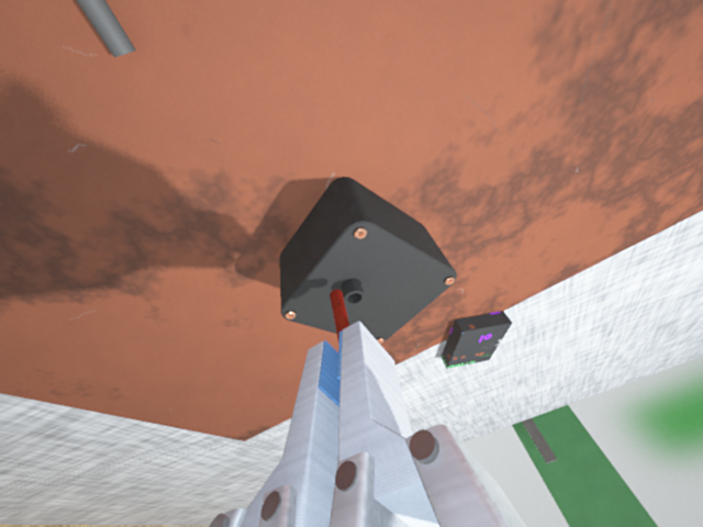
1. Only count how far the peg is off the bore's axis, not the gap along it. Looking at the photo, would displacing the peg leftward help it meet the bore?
No
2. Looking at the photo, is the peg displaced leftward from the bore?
Yes
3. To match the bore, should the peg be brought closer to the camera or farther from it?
Farther
